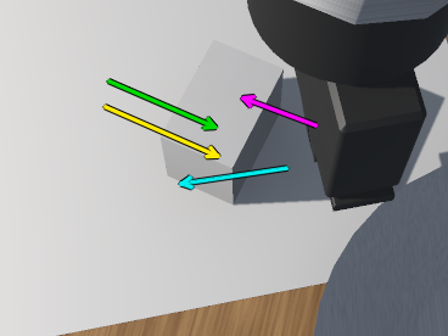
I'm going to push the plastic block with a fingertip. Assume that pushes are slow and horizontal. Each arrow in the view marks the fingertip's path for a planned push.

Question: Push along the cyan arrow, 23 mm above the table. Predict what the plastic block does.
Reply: It slides, and turns clockwise by about 40° (seen from above).
